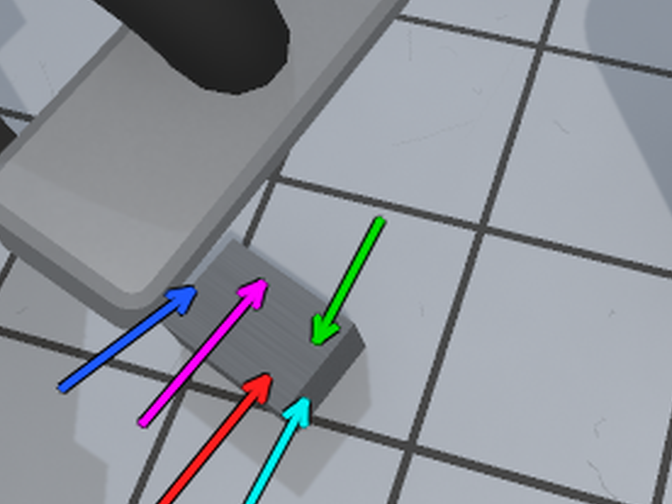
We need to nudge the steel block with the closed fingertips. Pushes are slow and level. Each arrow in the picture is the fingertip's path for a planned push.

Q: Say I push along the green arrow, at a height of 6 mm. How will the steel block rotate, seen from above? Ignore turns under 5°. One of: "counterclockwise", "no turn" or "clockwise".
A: clockwise
